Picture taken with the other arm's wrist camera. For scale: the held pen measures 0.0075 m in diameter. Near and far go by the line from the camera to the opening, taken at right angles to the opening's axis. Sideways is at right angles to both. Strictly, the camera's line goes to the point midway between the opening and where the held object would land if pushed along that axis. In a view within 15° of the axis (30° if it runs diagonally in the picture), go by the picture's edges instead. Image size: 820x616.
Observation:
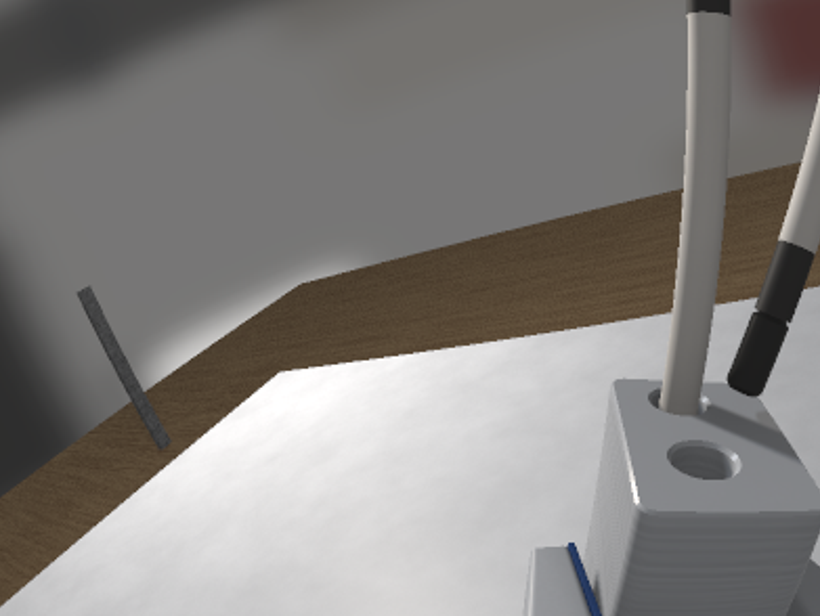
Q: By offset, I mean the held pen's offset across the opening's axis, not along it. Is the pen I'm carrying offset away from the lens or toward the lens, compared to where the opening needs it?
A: It's offset away from the lens.
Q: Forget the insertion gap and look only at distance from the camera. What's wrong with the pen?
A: Too far from the camera.
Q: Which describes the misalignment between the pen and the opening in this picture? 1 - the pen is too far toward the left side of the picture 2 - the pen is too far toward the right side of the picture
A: 2
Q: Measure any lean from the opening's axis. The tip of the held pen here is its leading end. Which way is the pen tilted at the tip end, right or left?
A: Left
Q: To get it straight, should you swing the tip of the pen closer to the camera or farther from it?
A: farther
